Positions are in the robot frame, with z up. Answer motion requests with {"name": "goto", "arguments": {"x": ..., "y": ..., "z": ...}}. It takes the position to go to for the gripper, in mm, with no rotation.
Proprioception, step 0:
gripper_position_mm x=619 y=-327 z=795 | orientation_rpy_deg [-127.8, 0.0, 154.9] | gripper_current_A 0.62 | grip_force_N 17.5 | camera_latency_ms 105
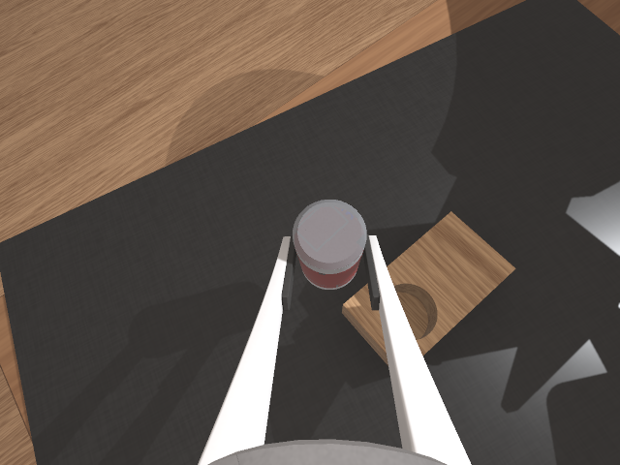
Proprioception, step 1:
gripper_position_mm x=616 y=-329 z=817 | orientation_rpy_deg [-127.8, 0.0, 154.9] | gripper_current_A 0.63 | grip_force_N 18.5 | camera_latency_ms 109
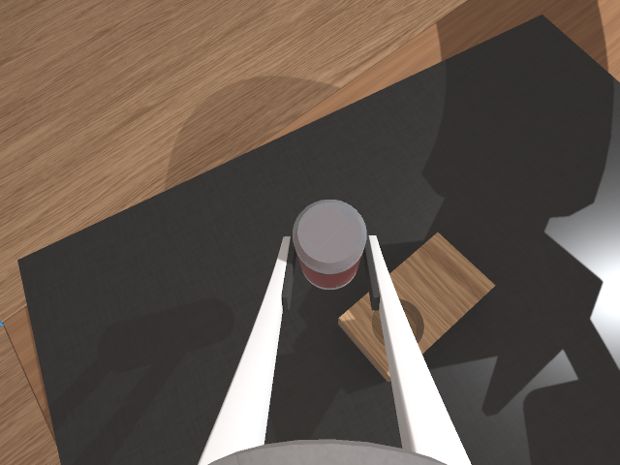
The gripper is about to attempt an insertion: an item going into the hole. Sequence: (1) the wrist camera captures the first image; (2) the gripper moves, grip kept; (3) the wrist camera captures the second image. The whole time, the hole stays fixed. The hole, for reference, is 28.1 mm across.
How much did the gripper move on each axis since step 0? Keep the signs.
x=-3 y=-2 z=22
